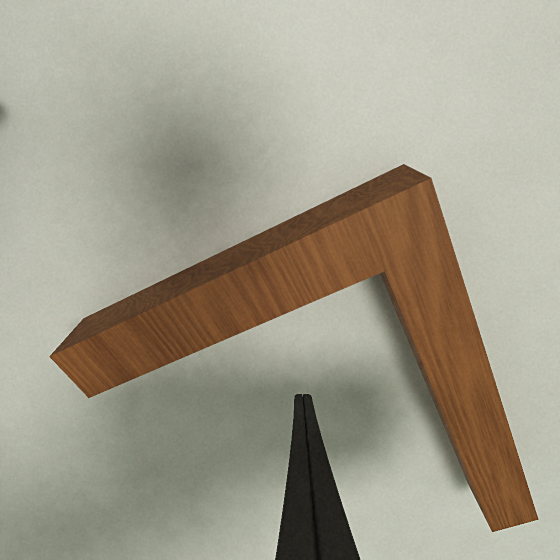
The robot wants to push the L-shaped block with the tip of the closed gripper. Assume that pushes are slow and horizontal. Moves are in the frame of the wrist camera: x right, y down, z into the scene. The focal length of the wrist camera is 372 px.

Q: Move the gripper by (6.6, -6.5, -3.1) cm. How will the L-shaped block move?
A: It slides along with almost no turn.

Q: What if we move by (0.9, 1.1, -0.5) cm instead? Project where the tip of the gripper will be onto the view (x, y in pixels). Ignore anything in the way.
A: (326, 428)

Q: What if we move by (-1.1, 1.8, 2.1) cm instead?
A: (275, 422)

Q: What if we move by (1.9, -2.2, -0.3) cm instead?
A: (350, 345)
